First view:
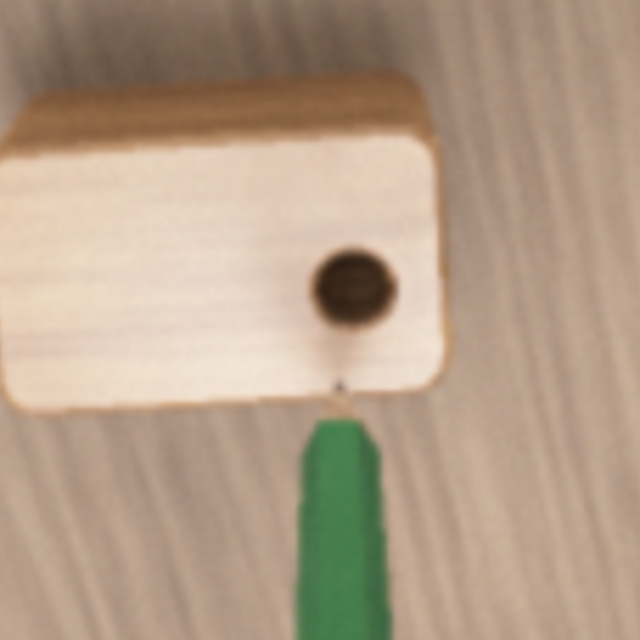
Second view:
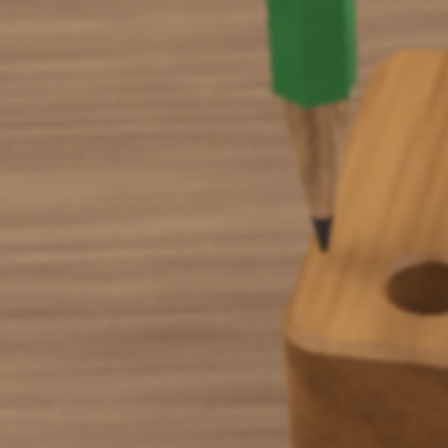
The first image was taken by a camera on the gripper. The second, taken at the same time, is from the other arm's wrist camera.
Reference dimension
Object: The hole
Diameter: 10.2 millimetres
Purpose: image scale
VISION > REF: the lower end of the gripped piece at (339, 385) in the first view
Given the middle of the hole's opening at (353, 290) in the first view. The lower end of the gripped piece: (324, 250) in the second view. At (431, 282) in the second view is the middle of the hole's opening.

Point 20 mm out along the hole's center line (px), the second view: (428, 135)
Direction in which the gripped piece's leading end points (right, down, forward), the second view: [0.05, 0.76, 0.65]
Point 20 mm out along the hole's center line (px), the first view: (355, 341)
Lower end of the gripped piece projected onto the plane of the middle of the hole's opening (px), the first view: (339, 382)
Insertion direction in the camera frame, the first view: [0.00, -0.27, 0.96]
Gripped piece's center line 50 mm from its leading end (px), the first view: (342, 552)
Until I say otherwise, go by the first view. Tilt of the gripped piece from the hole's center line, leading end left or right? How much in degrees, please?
0 deg
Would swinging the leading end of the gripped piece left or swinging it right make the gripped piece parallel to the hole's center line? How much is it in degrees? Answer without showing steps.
0 deg
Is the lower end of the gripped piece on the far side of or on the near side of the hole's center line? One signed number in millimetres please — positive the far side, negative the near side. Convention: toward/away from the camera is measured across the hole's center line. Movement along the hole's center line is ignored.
13.0
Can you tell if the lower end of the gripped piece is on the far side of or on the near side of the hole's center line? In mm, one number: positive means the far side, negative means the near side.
13.0
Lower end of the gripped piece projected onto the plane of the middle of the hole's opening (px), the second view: (324, 258)
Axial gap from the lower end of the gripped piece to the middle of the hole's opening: 1.1 mm
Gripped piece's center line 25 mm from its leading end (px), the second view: (314, 64)
